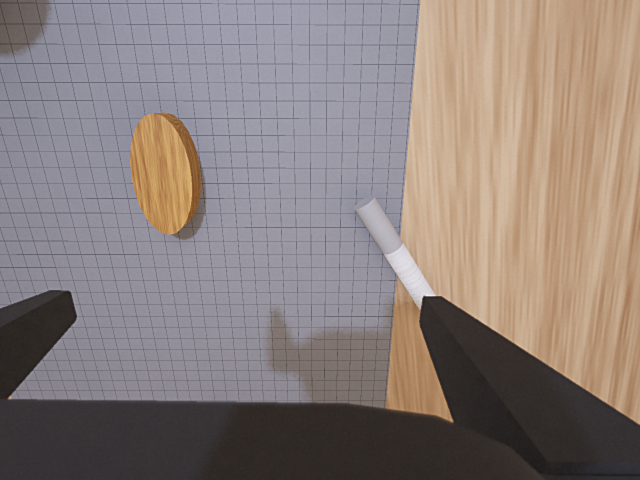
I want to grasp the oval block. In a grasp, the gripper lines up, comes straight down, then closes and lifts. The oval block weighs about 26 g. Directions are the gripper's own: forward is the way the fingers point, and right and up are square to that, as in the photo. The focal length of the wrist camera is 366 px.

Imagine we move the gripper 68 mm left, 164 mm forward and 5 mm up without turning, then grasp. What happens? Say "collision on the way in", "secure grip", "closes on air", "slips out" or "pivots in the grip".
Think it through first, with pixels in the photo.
Open fingertips: [123, 169] and [257, 171]
Their height above the table: 5 mm
Way in: clear.
The fingers overlap it by 14 mm from their tips.
Width at the pads: 37 mm
Once gripped, the pads press on it head-on.
Weight: about 26 g
Center of mass: [167, 174], 2 mm horizontally from the middle of where it's gripped
The pads can hold that.
Answer: secure grip

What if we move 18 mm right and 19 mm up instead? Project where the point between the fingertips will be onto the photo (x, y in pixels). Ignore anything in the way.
[318, 238]

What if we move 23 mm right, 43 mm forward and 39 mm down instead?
[328, 335]

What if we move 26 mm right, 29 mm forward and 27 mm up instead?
[345, 183]

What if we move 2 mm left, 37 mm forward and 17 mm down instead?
[262, 292]

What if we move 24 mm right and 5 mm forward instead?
[340, 298]

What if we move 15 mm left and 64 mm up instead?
[157, 26]
